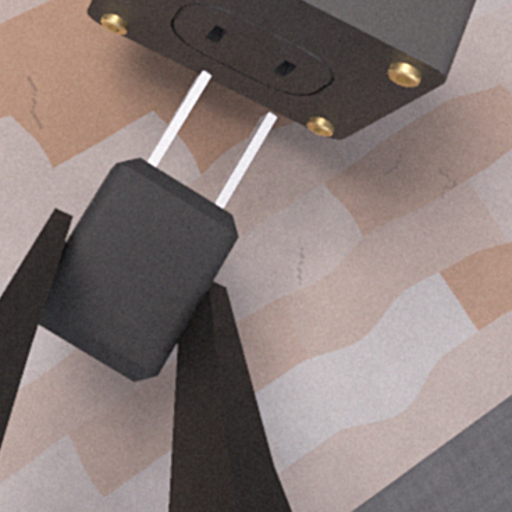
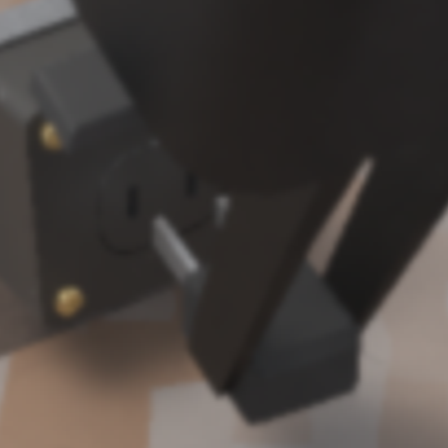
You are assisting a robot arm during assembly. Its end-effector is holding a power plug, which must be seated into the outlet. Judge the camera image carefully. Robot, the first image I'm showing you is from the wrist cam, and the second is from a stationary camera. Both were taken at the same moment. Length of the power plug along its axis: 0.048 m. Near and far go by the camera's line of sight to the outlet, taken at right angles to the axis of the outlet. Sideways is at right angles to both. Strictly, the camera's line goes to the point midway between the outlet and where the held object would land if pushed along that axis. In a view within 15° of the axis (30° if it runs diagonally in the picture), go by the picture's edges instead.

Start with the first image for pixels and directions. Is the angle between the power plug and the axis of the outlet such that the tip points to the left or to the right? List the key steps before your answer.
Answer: Tip at [237, 95]
30 mm back along its center line: [143, 251]
If it were straight, that would be at [165, 259]
The difference has a component of 23.8 px to the left
At about 6.28 px/mm, that's 23.8 / 6.28 = 3.8 mm
Its tail end leans asin(3.8 / 30) = 7° that way, so its tip points to the right
Final answer: right
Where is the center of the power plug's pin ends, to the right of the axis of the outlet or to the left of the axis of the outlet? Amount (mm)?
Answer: 0.8 mm right
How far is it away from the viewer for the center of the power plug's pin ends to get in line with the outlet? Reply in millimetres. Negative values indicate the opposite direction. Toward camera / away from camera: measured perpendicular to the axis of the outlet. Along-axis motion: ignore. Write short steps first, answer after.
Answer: The first image: tip at [237, 95], outlet at [250, 51]
The second image: tip at [188, 219], outlet at [162, 191]
Let g be the gap along the axis, d the offset away from the first image's camera, and s the offset to the right in the first image
s ≈ 0.8 mm
In the first image it looks 7.5 mm out along the axis: 0.93 g + 0.37 d = 7.5
In the second image it looks 0.8 mm across the axis (down is positive): 0.46 d - 0.89 s = 0.8
Solving: g = 6.8 mm, d = 3.3 mm
Final answer: -3.3
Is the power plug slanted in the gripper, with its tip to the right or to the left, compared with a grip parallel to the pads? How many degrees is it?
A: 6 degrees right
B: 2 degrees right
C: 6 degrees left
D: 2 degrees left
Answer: A
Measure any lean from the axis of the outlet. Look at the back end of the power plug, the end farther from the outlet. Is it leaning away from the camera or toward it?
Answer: Away
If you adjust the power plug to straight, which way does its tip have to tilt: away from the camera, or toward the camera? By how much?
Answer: Away from the camera, 6 degrees
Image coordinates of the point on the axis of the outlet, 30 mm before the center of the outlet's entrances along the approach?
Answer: [179, 215]
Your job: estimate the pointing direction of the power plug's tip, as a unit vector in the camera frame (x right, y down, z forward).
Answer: [0.51, -0.84, 0.19]
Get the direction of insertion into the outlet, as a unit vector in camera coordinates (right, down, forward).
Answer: [0.39, -0.88, 0.29]
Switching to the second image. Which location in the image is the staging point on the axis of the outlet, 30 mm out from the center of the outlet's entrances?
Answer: [251, 269]
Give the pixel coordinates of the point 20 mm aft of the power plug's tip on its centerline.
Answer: [237, 286]
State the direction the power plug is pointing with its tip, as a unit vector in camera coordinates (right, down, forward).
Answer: [-0.39, -0.66, 0.64]
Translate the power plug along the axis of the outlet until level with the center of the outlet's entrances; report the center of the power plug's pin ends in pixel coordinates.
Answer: [169, 202]
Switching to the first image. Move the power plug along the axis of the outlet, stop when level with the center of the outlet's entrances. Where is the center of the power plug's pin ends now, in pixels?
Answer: [252, 60]
